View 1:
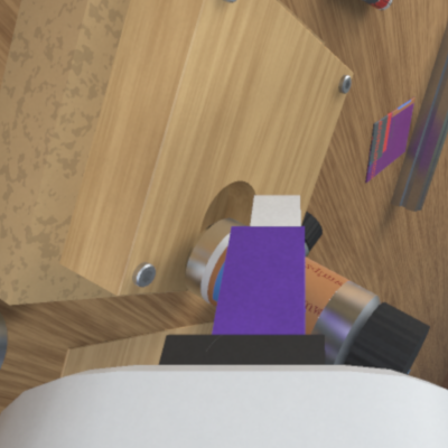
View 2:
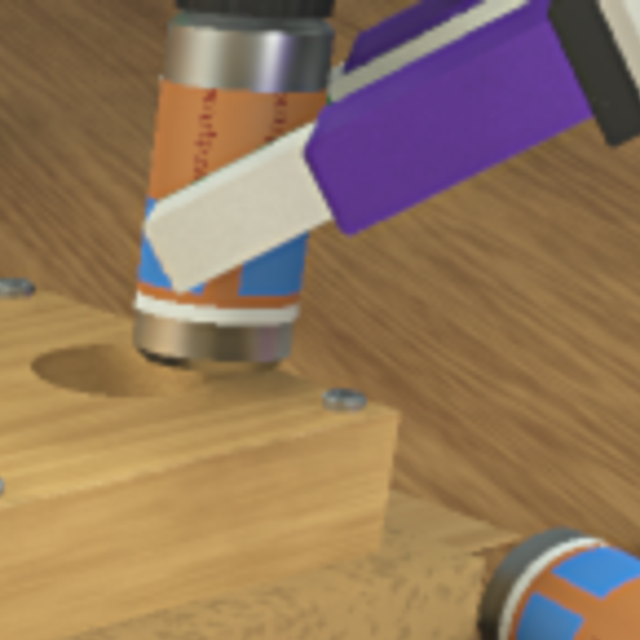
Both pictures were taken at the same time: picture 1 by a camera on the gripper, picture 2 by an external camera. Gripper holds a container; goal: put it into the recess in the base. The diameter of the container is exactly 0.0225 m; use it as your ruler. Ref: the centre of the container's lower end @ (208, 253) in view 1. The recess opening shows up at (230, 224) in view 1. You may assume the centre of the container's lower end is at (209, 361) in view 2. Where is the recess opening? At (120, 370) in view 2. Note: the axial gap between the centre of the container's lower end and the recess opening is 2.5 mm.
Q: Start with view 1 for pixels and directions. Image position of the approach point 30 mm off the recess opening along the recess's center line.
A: (320, 262)
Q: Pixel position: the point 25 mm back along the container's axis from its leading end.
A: (285, 296)
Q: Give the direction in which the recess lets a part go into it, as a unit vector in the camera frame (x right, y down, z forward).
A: [-0.84, -0.36, 0.40]
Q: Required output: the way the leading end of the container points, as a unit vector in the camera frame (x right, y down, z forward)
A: [-0.84, -0.45, 0.31]
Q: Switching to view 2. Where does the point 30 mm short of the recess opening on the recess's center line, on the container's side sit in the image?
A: (141, 160)
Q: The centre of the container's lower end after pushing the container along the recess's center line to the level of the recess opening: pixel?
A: (207, 378)
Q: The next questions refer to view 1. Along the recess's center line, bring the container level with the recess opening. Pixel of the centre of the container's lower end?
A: (201, 249)
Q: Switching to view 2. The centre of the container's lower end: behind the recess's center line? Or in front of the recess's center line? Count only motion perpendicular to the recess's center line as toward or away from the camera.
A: in front
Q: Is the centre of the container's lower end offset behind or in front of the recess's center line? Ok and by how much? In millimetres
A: in front, 0.9 mm
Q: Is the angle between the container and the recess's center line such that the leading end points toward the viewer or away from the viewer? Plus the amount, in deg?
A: toward, 7°
